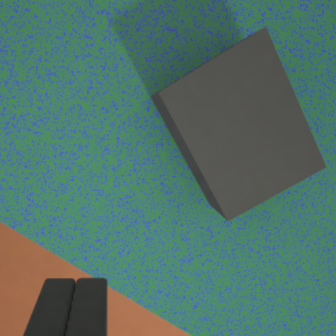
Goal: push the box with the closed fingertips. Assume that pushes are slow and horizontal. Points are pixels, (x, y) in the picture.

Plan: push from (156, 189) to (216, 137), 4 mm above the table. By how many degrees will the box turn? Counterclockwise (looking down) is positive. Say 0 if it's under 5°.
0
